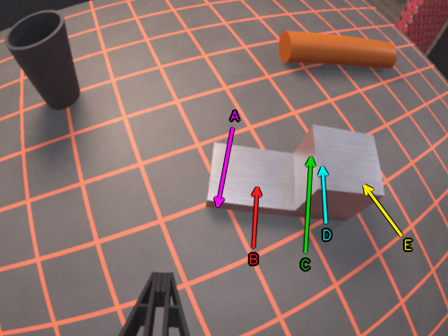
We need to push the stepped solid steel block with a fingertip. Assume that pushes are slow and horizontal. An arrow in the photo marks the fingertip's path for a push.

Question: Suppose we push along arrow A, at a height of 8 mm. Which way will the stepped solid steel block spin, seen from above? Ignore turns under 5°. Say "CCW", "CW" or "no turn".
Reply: CCW
